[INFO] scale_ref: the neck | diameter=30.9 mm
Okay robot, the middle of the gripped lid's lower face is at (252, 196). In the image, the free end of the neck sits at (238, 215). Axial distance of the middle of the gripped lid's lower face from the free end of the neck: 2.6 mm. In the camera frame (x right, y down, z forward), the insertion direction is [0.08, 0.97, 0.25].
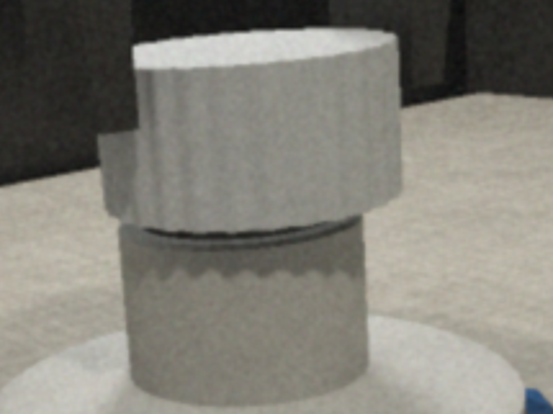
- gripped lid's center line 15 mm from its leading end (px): (244, 75)
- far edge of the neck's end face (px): (237, 191)
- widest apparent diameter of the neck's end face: 236 px
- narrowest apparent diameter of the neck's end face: 52 px
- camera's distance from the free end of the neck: 16.9 cm
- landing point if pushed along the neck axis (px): (253, 216)
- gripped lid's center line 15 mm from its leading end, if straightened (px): (244, 75)
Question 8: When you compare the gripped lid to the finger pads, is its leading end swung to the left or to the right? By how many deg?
0 degrees
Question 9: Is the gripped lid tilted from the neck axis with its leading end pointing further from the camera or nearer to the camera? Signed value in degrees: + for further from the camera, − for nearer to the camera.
0
